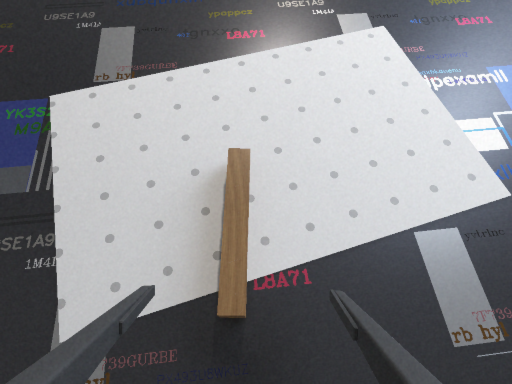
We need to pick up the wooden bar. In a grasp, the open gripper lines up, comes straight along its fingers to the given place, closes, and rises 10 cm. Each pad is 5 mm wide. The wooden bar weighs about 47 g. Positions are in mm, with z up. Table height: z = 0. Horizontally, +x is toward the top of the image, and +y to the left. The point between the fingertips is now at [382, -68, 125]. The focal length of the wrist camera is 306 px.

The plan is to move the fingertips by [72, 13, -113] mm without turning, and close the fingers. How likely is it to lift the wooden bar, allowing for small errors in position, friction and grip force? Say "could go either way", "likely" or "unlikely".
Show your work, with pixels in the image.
Open fingertips: [187, 225] and [276, 227]
Their height above the table: 12 mm
Way in: clear.
The fingers overlap it by 16 mm from their tips.
Width at the pads: 21 mm
Once gripped, the pads press on it head-on.
Weight: about 47 g
Center of mass: [236, 226]
The pads can hold that.
Answer: likely
